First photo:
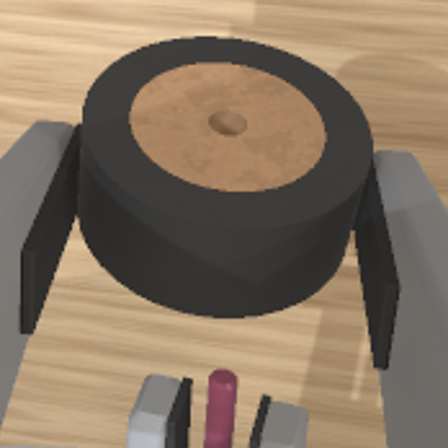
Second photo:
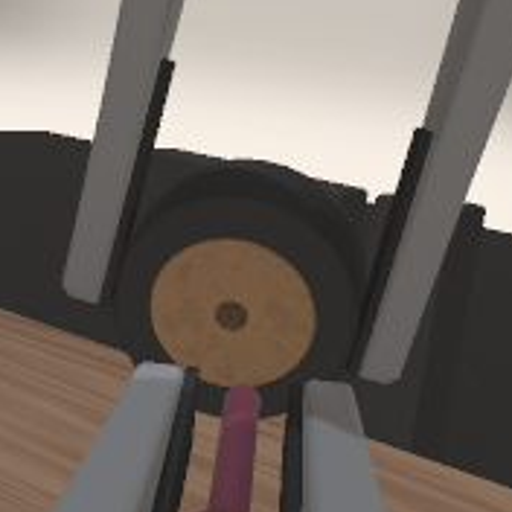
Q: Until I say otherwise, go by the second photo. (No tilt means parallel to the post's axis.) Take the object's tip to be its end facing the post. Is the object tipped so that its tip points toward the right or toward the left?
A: Its tip points toward the left.
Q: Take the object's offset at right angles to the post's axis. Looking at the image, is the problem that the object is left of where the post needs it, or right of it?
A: It's left of it.
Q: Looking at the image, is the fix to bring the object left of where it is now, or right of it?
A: The fix is to bring it right.
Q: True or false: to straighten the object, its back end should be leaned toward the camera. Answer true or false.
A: false
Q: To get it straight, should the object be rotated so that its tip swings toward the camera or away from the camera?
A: Toward the camera
